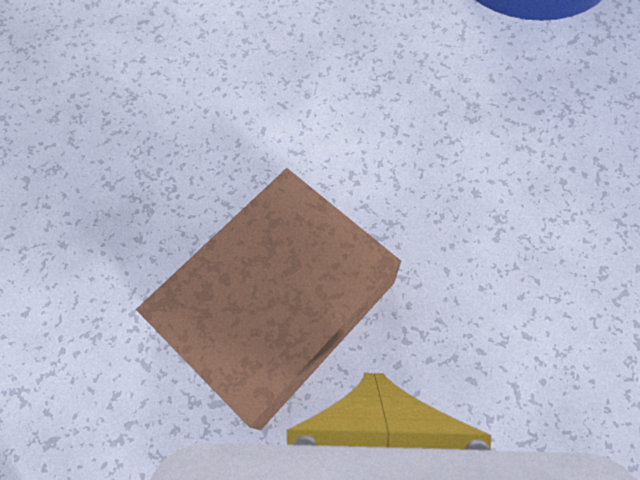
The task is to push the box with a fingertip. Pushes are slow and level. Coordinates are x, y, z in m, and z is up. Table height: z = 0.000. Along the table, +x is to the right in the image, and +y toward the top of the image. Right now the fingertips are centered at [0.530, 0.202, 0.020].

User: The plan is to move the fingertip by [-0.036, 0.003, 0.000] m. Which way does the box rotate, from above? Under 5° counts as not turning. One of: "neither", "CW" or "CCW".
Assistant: CW
